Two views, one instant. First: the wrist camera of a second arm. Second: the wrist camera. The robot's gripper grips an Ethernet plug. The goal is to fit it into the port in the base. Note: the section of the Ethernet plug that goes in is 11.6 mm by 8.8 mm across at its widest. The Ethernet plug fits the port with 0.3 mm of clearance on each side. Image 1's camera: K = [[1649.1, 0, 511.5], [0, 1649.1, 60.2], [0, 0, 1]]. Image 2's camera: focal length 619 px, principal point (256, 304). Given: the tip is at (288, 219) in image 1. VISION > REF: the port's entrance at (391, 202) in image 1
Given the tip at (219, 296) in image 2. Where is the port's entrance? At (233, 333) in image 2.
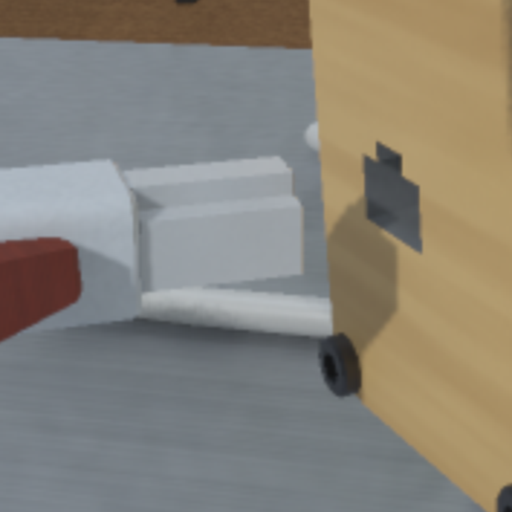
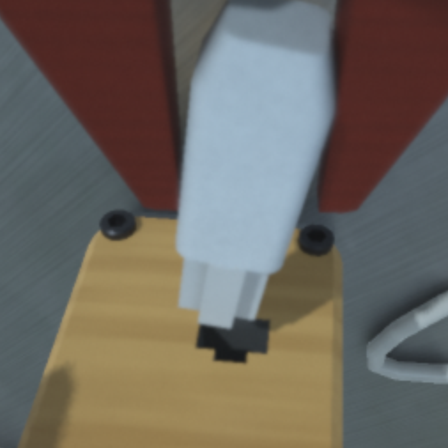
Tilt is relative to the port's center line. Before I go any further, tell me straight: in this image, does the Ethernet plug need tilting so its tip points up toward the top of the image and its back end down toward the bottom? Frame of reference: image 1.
Yes

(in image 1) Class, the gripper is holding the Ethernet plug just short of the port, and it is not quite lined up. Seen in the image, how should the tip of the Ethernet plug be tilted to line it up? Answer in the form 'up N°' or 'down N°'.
up 7°

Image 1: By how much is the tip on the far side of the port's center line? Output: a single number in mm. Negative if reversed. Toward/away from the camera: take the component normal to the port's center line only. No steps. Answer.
-2

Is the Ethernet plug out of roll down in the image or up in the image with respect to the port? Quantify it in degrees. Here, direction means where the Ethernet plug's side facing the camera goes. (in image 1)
0°

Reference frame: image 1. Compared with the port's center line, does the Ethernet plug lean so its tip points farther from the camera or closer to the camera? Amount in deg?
7° closer

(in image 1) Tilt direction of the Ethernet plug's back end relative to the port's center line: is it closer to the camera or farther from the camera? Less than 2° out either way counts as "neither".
Farther

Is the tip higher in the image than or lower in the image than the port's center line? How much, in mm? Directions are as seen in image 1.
1 mm higher

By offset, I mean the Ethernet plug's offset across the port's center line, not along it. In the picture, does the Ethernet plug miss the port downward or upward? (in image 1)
It misses upward in the picture.

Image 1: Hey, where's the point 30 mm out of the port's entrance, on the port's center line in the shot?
(95, 273)

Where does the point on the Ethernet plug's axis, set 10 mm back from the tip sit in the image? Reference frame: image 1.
(182, 230)

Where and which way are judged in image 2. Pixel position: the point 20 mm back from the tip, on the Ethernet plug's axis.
(237, 210)

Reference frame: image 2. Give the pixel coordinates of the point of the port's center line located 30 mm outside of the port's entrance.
(230, 202)

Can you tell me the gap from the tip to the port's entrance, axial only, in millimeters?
12

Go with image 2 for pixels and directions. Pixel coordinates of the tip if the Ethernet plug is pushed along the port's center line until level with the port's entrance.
(221, 340)

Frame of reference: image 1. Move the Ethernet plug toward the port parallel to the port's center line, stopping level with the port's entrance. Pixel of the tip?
(399, 193)

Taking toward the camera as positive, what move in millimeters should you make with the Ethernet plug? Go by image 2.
-1 mm
